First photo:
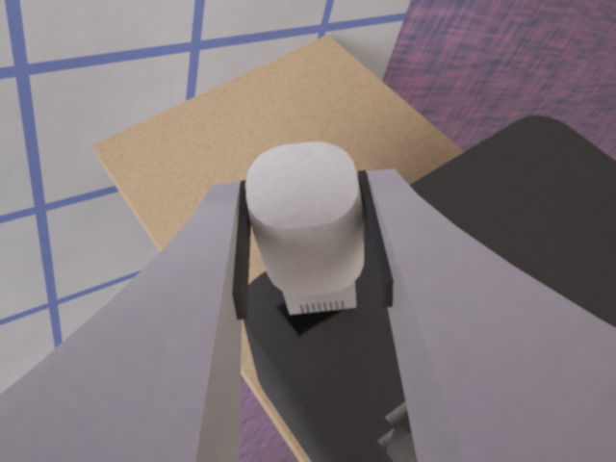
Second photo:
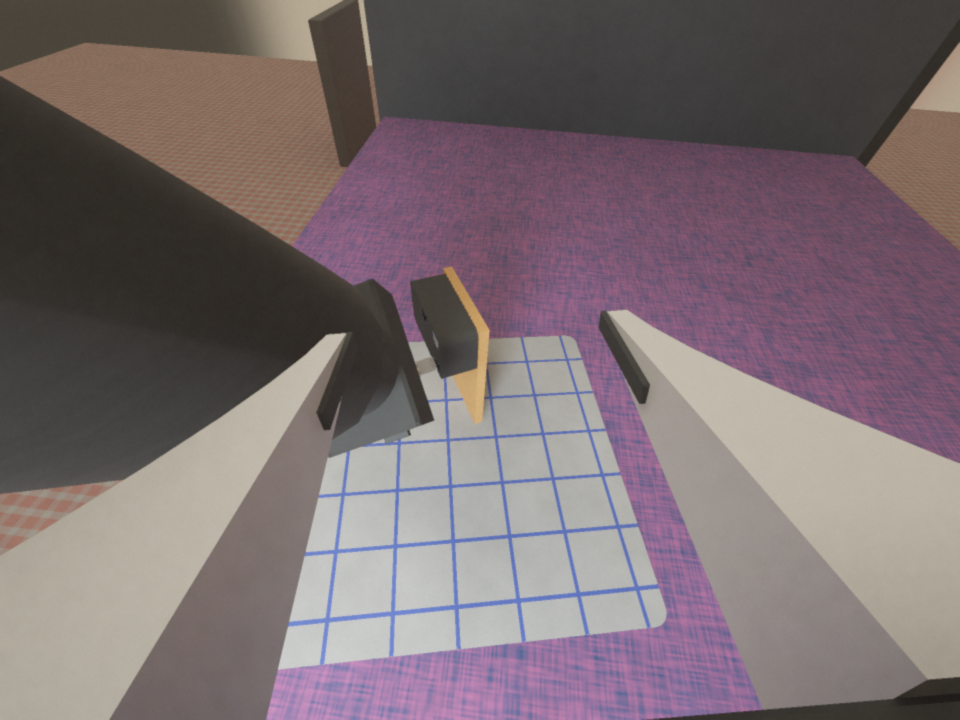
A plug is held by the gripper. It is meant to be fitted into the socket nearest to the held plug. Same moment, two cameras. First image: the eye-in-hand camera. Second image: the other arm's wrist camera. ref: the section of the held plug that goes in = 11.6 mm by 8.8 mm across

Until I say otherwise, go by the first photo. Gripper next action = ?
Tilt the plug's tail end 4° right and 5° farther from the camera, pivoting on its tip. Turn it 31° counterclockwise, as seen from its tail end. Move the plug 1.0 mm left and 0.8 mm closer to the camera. Then guide it straight in.
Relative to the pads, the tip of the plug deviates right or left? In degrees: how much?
right, 3°
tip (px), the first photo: (321, 294)
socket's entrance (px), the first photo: (315, 304)
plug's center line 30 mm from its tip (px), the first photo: (304, 203)
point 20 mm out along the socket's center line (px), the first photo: (314, 242)
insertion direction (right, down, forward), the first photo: [0.02, 0.57, 0.82]
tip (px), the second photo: (434, 363)
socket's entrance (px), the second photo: (437, 363)
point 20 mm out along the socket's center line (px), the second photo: (414, 370)
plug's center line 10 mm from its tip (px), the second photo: (422, 367)
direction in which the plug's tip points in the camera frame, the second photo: [0.87, -0.33, 0.36]
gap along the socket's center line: 2.4 mm
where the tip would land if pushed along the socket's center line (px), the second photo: (436, 362)
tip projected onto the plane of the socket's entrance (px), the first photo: (321, 300)
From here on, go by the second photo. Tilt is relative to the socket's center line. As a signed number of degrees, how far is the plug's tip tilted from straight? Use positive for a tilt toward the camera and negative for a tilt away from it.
-5°
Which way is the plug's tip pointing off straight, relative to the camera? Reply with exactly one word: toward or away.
away
